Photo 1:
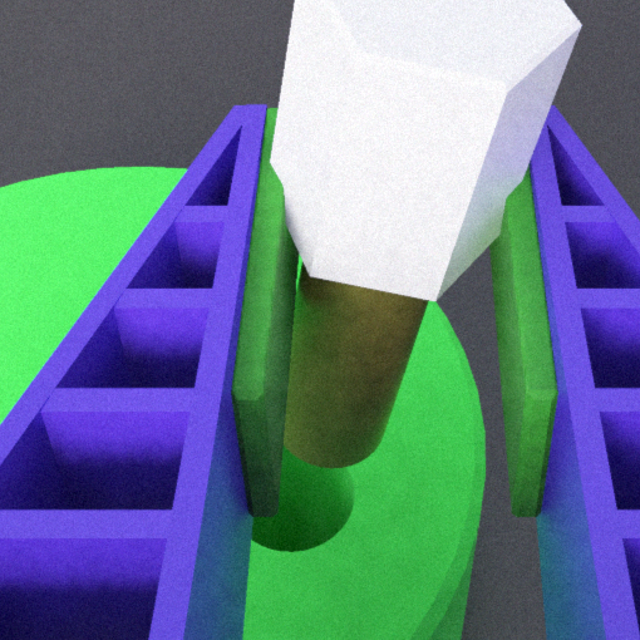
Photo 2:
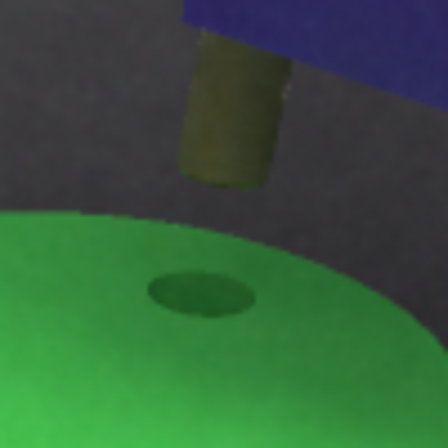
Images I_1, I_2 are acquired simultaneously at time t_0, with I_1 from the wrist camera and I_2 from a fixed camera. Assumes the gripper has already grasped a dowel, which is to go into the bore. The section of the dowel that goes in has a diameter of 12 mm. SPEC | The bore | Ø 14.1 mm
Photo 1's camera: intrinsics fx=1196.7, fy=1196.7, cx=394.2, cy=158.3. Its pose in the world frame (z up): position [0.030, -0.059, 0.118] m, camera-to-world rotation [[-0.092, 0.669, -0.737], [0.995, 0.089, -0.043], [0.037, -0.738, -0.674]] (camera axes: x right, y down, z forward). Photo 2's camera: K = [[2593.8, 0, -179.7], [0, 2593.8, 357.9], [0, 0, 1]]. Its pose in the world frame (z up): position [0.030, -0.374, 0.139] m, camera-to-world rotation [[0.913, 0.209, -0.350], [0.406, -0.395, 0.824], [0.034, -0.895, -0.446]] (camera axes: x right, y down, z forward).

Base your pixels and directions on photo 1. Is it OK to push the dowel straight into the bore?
No. Swing the dowel's top 8° left and 5° to the far side, pivoting on its lower end. Move the dowel 4.1 mm left. Then push it straight in.
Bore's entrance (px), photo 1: (292, 495)
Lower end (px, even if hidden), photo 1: (328, 419)
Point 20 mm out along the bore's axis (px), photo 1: (288, 387)
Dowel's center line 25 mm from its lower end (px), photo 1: (367, 274)
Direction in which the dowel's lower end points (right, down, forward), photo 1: [-0.18, 0.68, 0.71]
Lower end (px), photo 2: (220, 176)
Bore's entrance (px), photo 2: (201, 293)
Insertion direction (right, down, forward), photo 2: [-0.03, 0.89, 0.45]
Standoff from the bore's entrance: 14.9 mm
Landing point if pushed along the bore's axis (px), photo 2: (209, 281)
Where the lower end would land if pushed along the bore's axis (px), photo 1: (329, 497)
